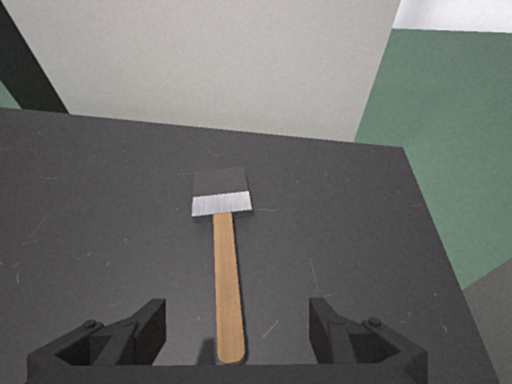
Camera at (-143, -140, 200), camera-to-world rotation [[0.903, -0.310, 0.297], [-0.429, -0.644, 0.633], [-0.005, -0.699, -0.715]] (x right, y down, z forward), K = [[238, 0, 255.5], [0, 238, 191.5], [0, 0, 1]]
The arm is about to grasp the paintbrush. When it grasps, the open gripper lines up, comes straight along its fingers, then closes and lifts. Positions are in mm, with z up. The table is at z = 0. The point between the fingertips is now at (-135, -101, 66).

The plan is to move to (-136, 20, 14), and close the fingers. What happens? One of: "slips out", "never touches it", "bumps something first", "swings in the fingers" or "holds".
bumps something first

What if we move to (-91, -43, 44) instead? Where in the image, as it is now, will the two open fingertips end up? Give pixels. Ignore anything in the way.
(216, 231) and (309, 230)

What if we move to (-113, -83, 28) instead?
(208, 297) and (312, 296)

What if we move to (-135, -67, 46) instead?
(165, 280) and (275, 279)

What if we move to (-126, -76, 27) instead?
(187, 298) and (291, 297)

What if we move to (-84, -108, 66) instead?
(261, 289) and (392, 288)

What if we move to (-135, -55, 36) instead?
(165, 270) and (266, 270)

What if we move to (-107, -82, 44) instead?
(213, 282) and (323, 281)
